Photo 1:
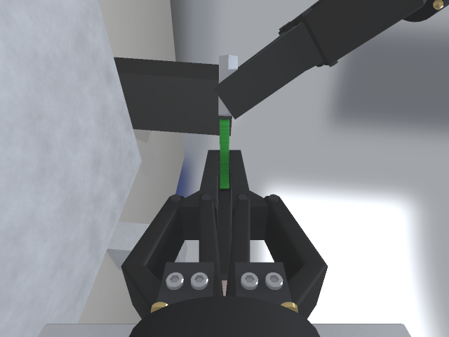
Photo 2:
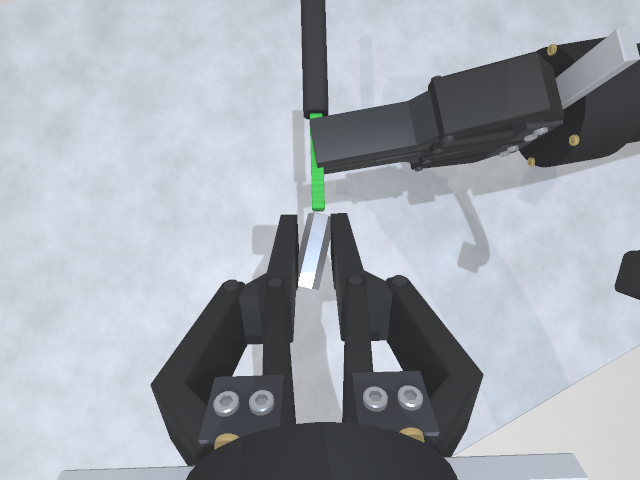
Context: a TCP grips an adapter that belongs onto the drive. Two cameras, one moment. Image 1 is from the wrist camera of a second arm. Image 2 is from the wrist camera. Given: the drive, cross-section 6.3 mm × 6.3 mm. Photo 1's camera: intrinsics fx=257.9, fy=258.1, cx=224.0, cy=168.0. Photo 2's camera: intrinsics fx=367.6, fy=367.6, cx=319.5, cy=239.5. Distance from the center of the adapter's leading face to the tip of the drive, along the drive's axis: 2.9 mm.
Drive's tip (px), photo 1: [224, 119]
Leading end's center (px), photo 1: [227, 115]
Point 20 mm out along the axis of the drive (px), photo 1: [224, 87]
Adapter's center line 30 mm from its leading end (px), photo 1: [228, 67]
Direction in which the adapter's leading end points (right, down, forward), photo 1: [-0.01, 0.99, 0.13]
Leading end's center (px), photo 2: [321, 215]
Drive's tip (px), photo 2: [318, 210]
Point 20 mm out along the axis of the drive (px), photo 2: [319, 250]
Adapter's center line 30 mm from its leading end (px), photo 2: [307, 275]
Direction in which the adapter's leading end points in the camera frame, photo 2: [0.22, -0.97, 0.10]
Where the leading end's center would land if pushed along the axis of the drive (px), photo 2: [321, 210]
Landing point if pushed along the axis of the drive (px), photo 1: [227, 119]

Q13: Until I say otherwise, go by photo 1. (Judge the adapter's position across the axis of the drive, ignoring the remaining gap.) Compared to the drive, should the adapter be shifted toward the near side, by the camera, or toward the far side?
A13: Toward the far side, 1 mm.

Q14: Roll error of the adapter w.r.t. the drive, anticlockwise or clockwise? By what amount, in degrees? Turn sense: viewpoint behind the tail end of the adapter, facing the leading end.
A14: Clockwise, 30°

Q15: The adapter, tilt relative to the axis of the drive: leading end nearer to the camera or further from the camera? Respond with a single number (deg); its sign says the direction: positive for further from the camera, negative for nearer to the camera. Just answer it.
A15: -14

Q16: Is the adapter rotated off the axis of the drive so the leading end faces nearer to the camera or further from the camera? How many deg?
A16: Nearer, 14°

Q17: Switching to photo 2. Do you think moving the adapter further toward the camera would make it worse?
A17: Yes

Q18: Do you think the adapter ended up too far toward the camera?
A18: Yes
